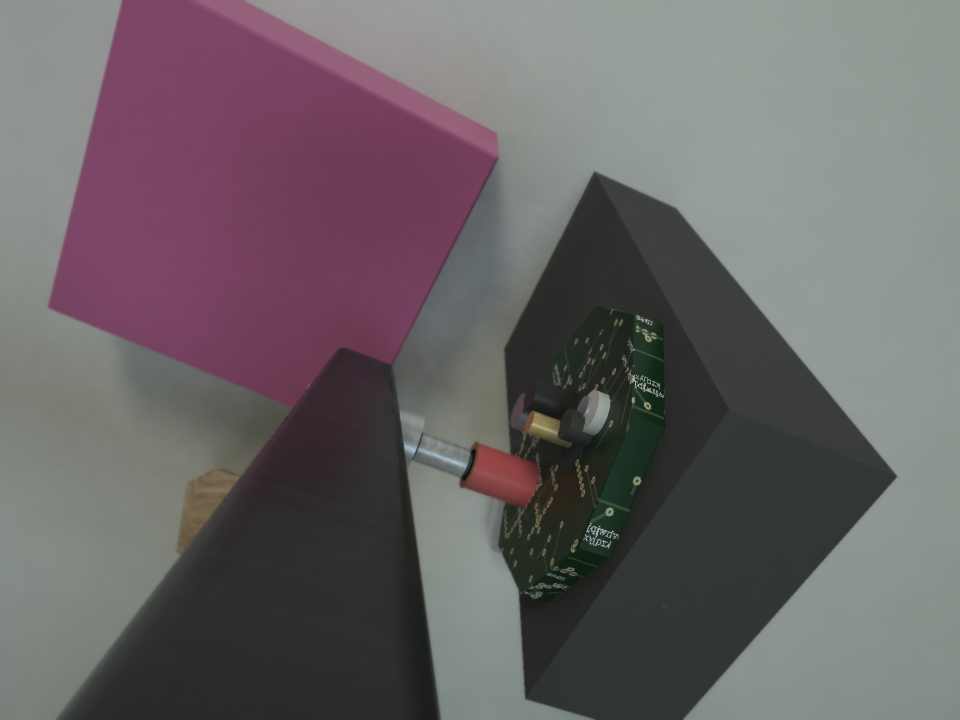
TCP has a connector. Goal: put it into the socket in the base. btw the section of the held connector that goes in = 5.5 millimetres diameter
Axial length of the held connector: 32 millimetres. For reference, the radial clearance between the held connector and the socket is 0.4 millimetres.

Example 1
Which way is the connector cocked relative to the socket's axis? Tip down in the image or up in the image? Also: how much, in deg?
0 degrees
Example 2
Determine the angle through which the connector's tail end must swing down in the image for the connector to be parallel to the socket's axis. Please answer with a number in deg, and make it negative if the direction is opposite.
0
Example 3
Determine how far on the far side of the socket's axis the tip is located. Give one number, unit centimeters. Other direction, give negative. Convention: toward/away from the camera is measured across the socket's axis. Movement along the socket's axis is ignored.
0.0
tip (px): (468, 464)
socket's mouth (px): (469, 464)
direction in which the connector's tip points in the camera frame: [0.91, 0.36, 0.19]
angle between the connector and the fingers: 90 degrees
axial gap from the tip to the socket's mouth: 0.0 cm
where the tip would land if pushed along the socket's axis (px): (469, 465)
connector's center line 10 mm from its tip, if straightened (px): (417, 447)
